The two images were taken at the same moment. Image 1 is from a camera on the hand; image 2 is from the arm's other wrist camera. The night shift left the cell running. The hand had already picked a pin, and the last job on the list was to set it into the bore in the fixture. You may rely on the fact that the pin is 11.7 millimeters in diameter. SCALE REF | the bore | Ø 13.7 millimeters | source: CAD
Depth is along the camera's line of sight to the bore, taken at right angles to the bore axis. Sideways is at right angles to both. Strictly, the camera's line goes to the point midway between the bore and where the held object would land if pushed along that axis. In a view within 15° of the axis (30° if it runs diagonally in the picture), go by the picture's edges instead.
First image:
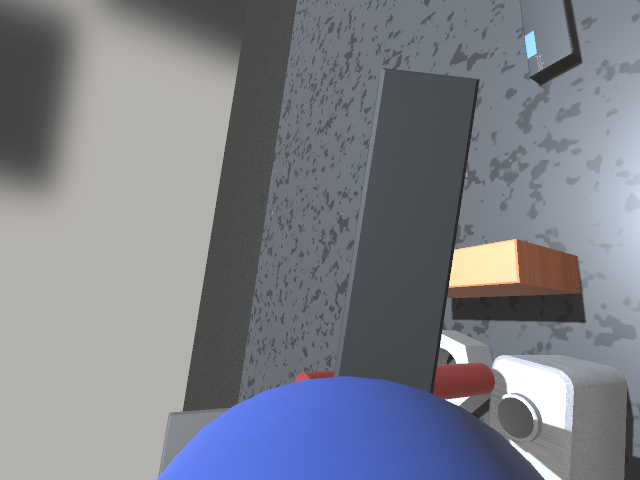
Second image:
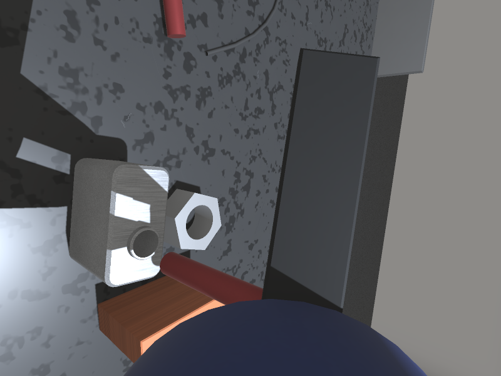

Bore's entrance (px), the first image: (514, 417)
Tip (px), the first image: (481, 378)
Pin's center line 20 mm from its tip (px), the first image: (446, 381)
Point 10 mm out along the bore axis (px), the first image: (498, 420)
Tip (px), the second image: (169, 263)
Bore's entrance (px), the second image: (146, 243)
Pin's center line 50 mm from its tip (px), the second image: (244, 297)
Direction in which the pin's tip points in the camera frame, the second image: [-0.77, -0.11, 0.62]
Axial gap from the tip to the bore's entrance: 4.4 mm
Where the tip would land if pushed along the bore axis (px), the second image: (164, 260)
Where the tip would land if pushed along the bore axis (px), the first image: (487, 378)

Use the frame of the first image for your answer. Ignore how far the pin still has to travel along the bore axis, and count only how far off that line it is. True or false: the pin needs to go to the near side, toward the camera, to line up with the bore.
True

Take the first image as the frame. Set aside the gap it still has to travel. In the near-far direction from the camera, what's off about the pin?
It's too far from the camera.

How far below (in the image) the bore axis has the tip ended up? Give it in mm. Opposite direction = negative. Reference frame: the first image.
-14.4

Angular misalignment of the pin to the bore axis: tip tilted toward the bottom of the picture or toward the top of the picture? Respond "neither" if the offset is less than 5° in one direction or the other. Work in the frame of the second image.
neither
